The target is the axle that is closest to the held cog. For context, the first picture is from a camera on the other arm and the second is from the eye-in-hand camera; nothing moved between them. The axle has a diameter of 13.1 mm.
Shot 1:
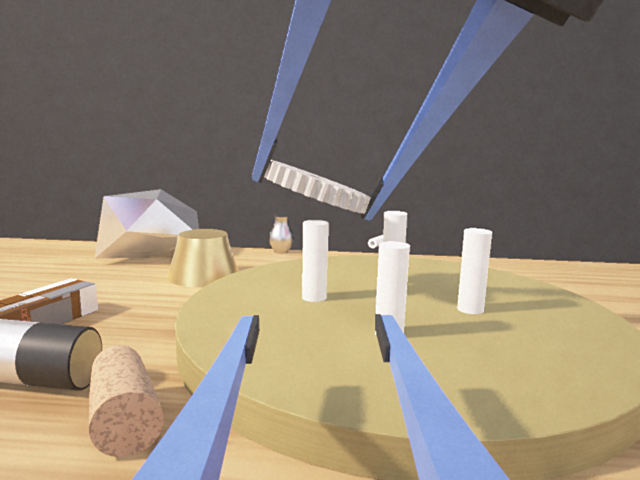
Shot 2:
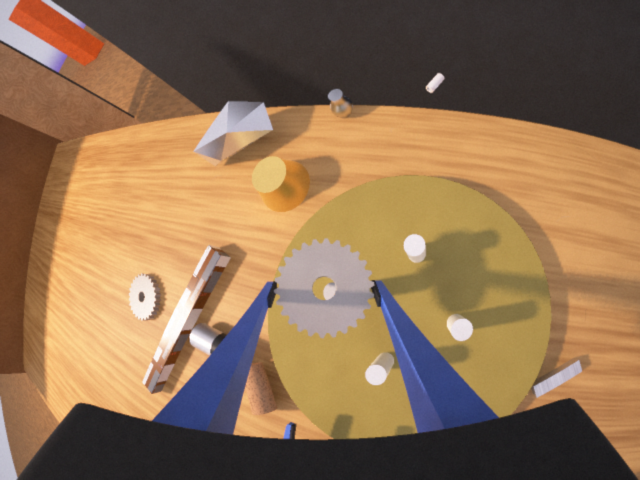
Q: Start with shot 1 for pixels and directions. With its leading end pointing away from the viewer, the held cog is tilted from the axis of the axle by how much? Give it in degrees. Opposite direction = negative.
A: -4
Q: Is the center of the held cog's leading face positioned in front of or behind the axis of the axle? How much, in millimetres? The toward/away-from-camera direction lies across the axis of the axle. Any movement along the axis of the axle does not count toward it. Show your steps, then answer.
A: Shot 1: leading end at [314, 194], axle at [316, 222]
Shot 2: leading end at [324, 288], axle at [333, 292]
Let g be the gap along the axis, d the offset away from shot 1's camera, and s the offset to the right in shot 1
s ≈ -1.2 mm
In shot 1 it looks 14.8 mm out along the axis: 0.98 g + 0.19 d = 14.8
In shot 2 it looks -2.3 mm across the axis (down is positive): -0.99 d + 0.12 s = -2.3
Solving: g = 14.7 mm, d = 2.2 mm
So: 2.2 mm behind
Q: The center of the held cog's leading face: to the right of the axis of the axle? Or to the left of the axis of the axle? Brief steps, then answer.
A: Leading end at [314, 194], axle at [316, 222]
Gap along the axis ≈ 14.6 mm
Pushed straight on, it lands at [313, 221]
Its miss has a component of 2.3 px to the left
Scale that way ≈ 1.89 px/mm
Offset = 2.3 / 1.89 = 1.2 mm
So: left
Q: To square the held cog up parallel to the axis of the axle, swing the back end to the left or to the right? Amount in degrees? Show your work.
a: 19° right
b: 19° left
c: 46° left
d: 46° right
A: Leading end at [314, 194]
10 mm back along its center line: [321, 176]
If it were straight, that would be at [315, 175]
The difference has a component of 6.2 px to the right
At about 1.92 px/mm, that's 6.2 / 1.92 = 3.2 mm
Its back end leans asin(3.2 / 10) = 19° that way, so its leading end points to the left
So: b
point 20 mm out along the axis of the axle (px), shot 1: [317, 184]
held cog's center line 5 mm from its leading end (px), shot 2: [324, 288]
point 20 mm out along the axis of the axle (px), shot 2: [322, 292]
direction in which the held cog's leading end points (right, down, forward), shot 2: [0.01, 0.19, 0.98]
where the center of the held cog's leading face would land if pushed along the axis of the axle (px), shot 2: [331, 289]
